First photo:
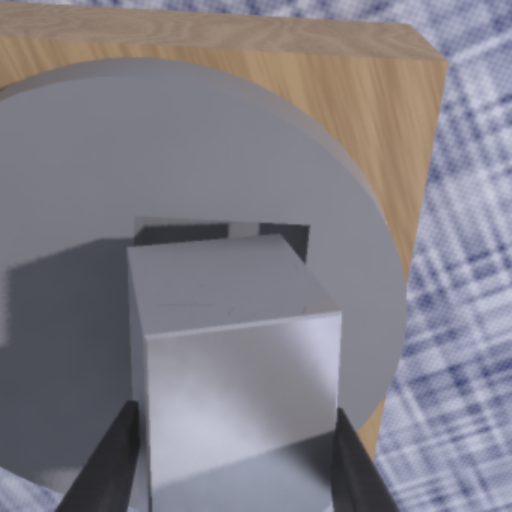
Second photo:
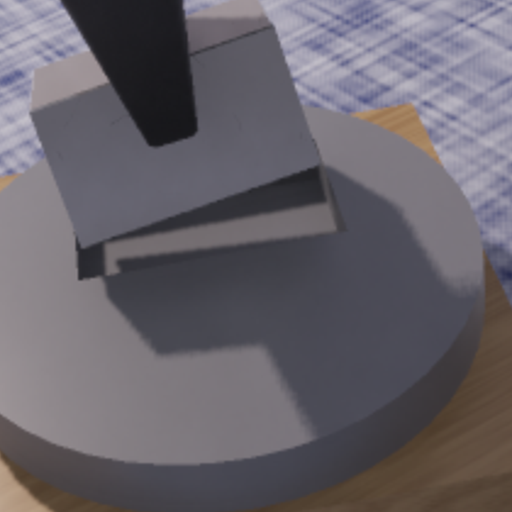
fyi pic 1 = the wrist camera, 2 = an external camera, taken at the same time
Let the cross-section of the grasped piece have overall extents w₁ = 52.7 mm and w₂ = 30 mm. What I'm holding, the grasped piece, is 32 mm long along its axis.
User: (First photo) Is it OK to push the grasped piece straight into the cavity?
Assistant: Not yet. Tilt the grasped piece's tail end 14° left and 11° away from the camera, pivoting on its leading end. Move the grasped piece 1.8 mm right. Then push it straight in.
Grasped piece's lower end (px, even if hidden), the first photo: (205, 359)
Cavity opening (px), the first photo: (216, 335)
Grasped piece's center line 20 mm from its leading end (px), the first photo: (227, 424)
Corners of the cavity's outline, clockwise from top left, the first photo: (133, 215), (310, 225), (286, 437), (137, 429)
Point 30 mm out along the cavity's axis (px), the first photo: (207, 454)
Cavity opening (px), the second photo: (202, 205)
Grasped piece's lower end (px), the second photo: (195, 181)
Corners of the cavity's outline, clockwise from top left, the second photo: (71, 182), (314, 138), (347, 231), (78, 280)
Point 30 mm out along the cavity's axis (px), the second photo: (184, 93)
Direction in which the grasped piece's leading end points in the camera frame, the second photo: [0.33, 0.92, 0.23]
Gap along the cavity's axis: 8.1 mm
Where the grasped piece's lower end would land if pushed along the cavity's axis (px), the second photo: (200, 211)
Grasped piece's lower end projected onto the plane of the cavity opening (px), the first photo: (208, 332)
